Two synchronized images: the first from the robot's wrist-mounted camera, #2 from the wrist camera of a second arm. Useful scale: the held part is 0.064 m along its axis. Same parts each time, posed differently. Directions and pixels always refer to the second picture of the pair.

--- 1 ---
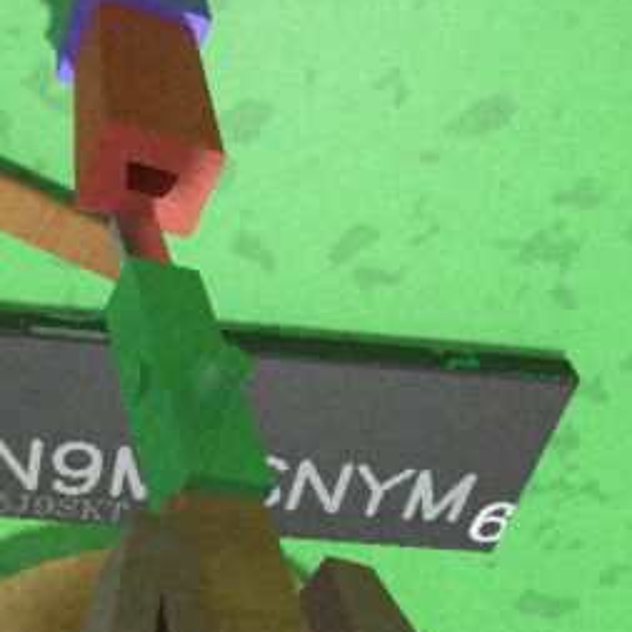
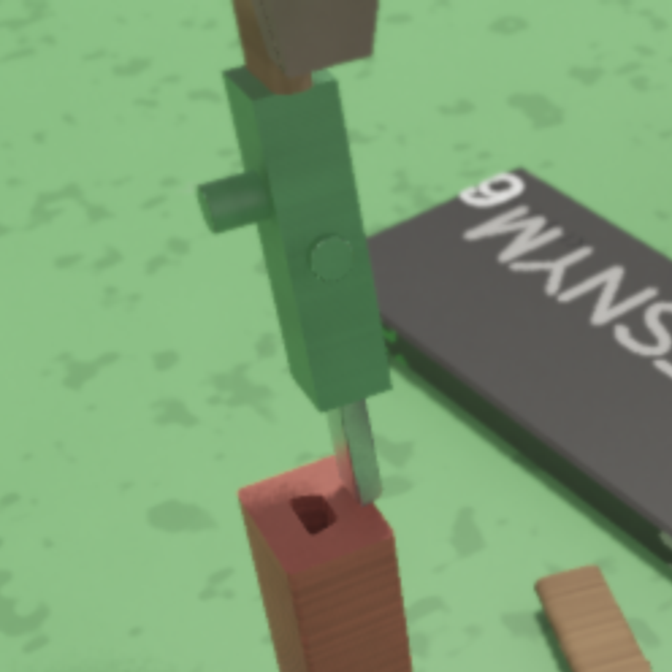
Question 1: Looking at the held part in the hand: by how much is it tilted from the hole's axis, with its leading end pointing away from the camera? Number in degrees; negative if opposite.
-7
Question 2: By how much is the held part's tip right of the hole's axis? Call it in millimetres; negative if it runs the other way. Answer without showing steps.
4.2
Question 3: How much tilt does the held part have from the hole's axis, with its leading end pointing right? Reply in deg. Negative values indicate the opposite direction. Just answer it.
2
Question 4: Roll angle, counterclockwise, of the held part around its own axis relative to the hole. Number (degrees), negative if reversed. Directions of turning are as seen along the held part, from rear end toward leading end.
-1
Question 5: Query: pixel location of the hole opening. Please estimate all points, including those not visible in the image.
(314, 512)

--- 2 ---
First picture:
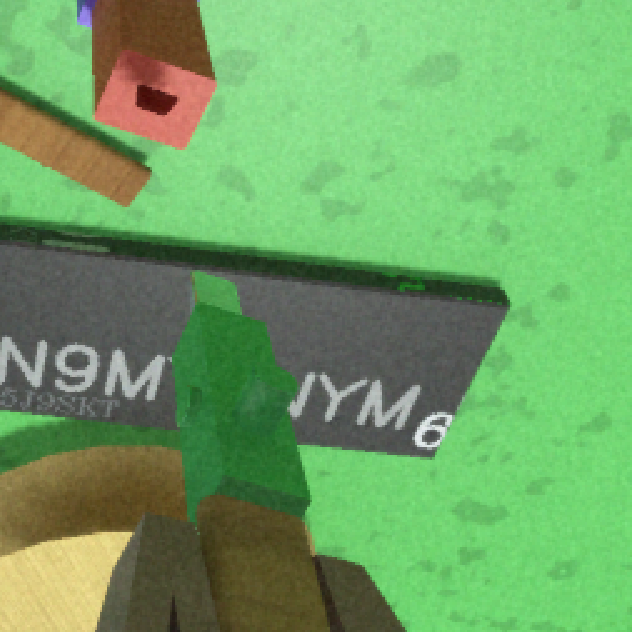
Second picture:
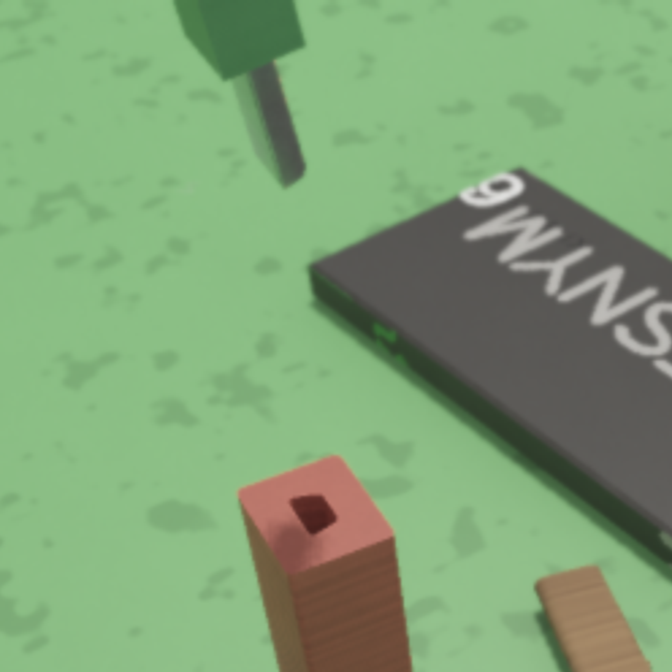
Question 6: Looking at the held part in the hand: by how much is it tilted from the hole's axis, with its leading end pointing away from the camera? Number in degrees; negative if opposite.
7
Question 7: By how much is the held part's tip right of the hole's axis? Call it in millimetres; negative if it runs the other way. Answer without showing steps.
2.3
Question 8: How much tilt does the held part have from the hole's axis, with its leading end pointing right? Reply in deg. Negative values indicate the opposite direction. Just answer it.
6
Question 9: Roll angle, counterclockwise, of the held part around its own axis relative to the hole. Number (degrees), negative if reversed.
2
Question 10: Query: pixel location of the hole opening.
(314, 512)

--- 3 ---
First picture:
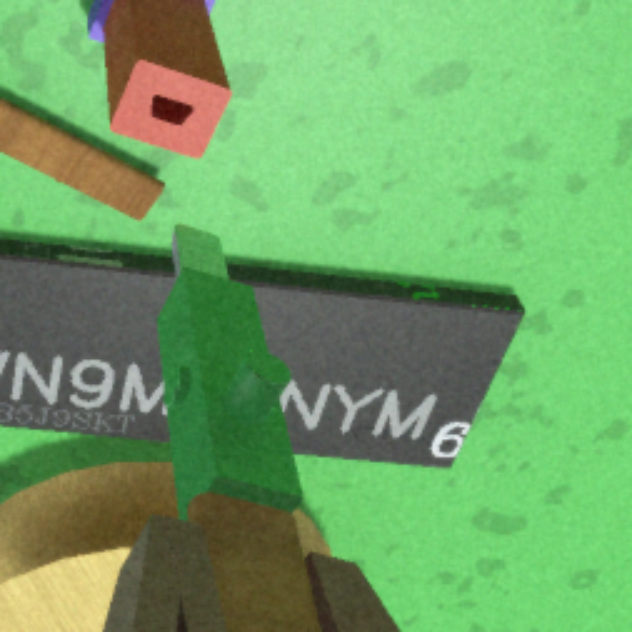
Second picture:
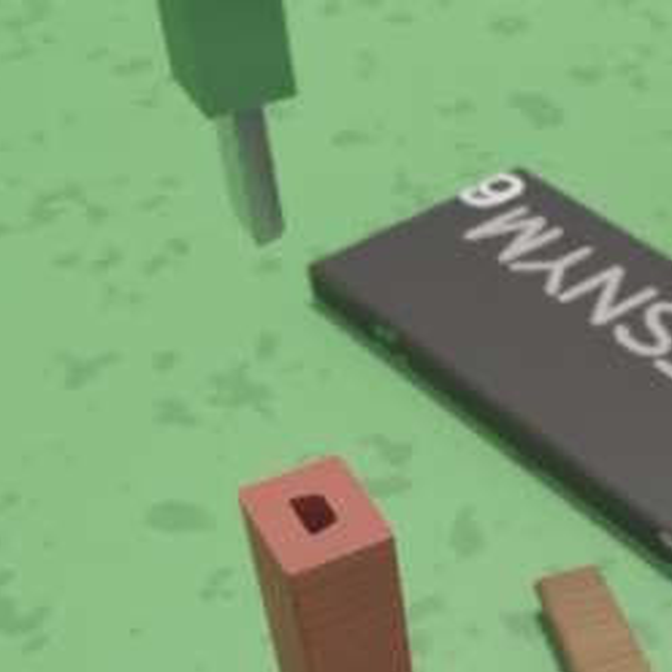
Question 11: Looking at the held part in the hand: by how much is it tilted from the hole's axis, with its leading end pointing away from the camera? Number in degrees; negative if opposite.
0
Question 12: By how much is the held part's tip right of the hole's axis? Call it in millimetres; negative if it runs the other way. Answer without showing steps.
0.0
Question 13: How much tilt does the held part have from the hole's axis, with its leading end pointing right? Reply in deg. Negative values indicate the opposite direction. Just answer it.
0
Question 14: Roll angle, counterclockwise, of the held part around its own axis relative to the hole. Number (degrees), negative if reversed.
0
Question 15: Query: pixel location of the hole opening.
(314, 512)

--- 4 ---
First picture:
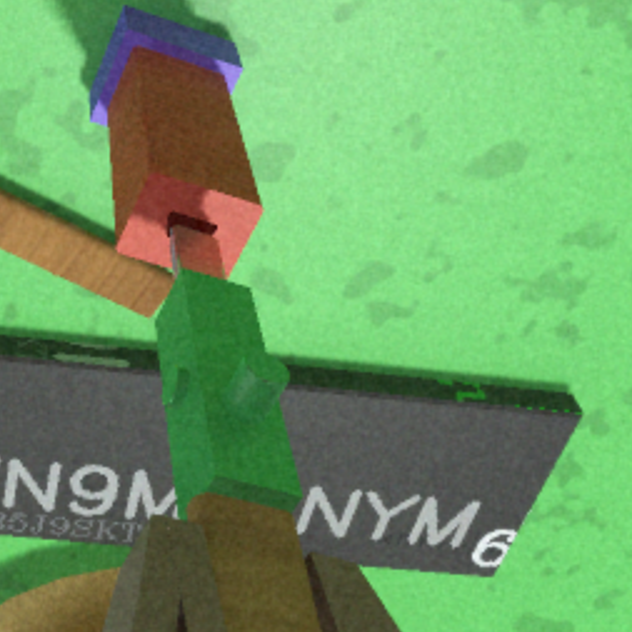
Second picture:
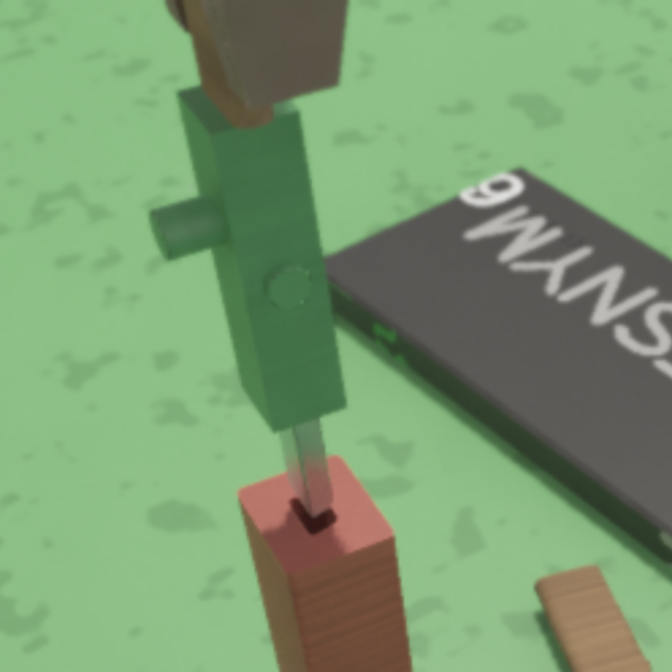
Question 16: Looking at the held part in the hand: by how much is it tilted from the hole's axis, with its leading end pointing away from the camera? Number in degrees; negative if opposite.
0
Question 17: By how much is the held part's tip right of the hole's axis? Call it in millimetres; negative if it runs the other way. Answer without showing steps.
0.2
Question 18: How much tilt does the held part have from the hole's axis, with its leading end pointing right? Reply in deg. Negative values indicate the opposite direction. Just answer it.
0
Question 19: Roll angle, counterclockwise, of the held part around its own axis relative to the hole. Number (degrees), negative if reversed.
0
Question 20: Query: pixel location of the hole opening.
(314, 512)

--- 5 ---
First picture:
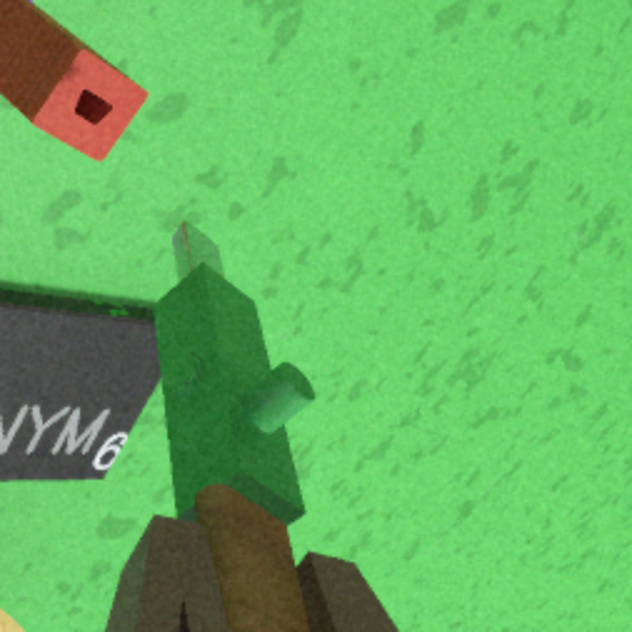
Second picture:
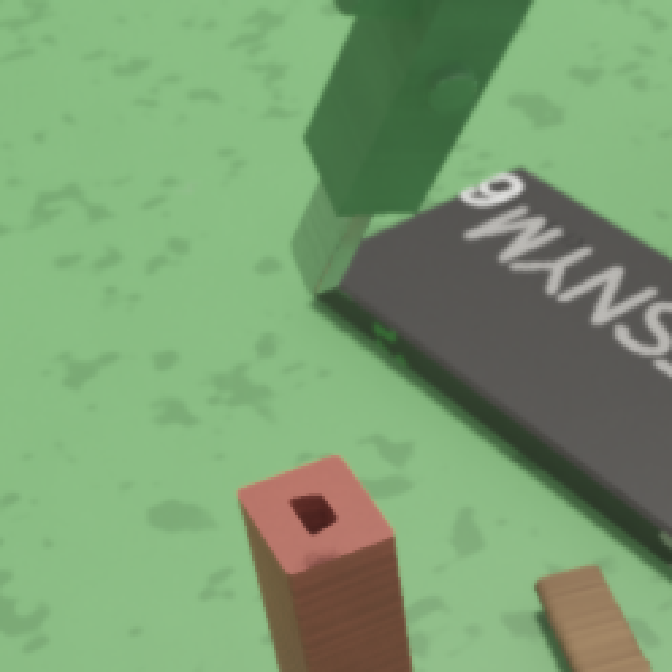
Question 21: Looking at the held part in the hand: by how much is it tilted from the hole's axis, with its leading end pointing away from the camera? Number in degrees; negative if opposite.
20
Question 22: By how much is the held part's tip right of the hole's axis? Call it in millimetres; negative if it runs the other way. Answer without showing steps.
3.0
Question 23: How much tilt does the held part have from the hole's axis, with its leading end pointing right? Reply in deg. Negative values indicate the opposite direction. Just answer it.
-23
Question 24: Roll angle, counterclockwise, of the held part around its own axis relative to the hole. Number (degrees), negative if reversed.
-1
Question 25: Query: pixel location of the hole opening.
(314, 512)

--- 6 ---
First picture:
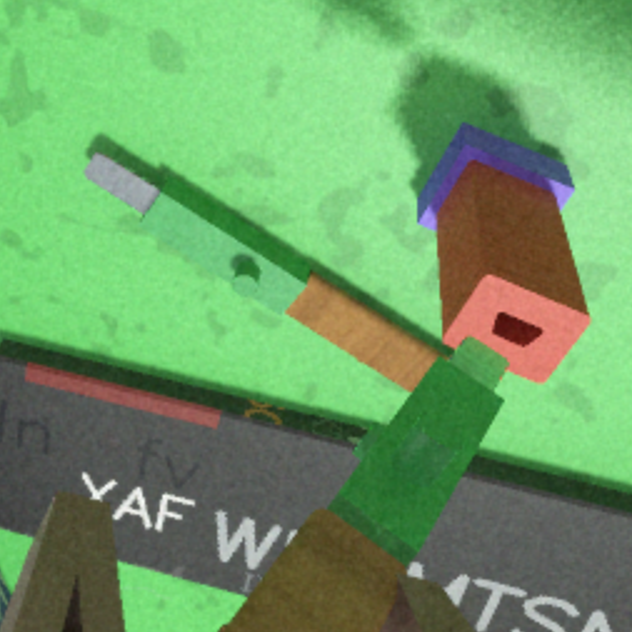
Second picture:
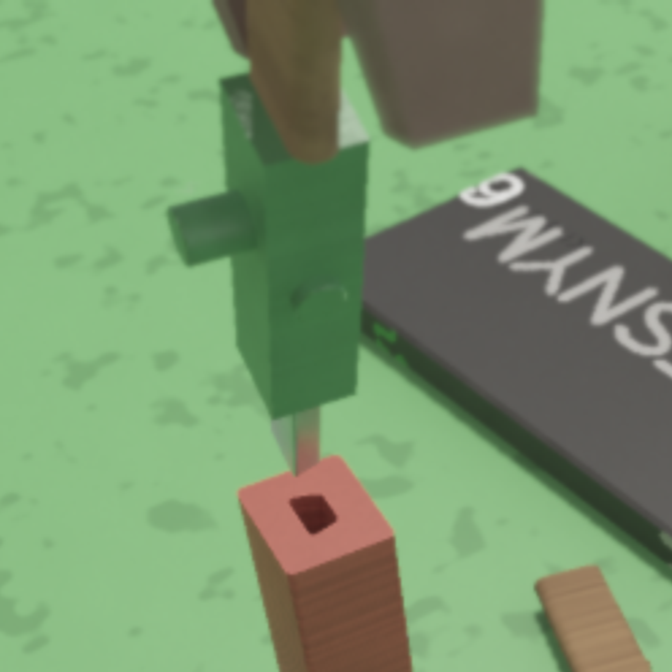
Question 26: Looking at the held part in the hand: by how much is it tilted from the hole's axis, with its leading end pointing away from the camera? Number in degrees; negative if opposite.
19
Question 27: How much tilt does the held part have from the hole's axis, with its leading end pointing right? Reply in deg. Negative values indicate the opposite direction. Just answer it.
-5
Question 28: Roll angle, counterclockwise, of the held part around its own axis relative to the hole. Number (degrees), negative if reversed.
-2
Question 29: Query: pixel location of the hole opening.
(314, 512)
